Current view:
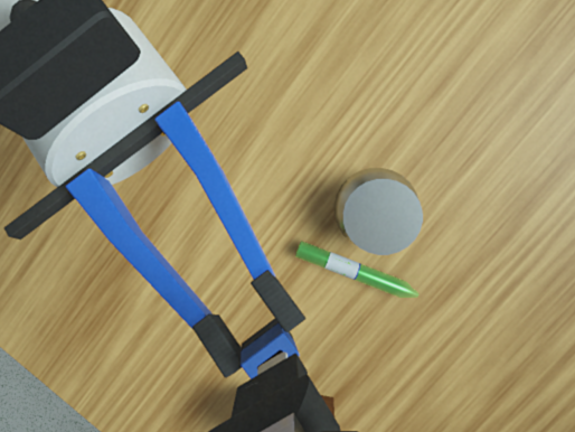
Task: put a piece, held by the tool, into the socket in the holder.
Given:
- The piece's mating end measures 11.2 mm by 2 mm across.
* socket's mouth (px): (270, 360)
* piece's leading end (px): (272, 361)
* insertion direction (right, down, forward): [0.03, 0.04, 1.00]
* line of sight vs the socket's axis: 17°
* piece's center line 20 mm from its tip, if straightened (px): (276, 381)
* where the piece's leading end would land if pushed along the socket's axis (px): (270, 348)
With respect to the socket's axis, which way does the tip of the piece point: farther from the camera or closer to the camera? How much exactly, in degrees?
2° closer
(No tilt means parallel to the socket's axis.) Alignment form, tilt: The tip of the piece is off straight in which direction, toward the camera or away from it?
The tip is off straight by 2° toward the camera.
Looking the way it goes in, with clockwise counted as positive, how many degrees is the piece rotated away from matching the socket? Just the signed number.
+5
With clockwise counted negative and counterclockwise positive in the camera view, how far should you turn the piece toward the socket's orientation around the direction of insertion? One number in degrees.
+5°
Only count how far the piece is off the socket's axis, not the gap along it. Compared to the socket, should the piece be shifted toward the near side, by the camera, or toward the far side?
Toward the far side, 4 mm.
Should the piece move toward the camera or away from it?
away
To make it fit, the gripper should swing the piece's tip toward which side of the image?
Left
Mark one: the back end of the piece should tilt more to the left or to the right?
right
